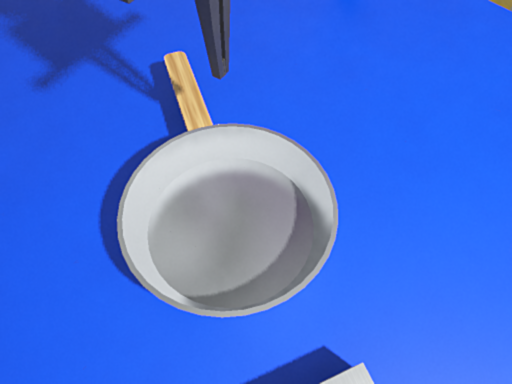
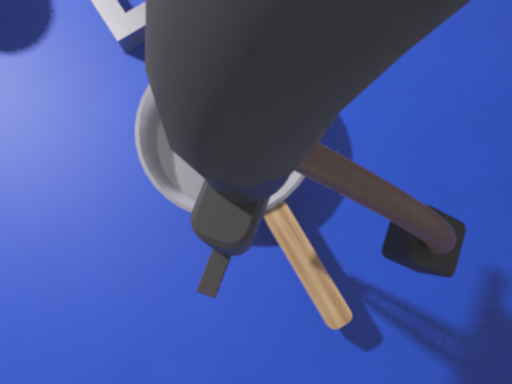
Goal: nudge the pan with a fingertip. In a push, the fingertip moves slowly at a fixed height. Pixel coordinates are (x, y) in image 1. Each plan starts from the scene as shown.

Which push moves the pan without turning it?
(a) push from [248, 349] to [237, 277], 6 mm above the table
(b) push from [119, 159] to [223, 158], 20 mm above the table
(a)

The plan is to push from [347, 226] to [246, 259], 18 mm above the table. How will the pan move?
It slides, and turns clockwise by about 35° (seen from above).

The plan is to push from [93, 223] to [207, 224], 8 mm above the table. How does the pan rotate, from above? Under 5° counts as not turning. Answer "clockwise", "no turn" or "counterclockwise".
counterclockwise
